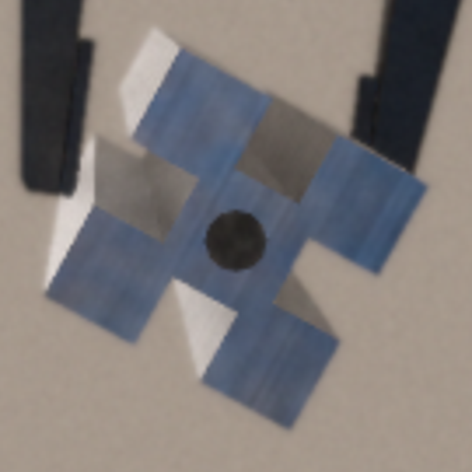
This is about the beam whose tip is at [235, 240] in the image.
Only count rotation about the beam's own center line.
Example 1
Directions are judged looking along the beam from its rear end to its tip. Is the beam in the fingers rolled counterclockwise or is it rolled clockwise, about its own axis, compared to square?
counterclockwise
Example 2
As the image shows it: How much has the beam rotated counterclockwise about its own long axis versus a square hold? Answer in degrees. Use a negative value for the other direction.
-21
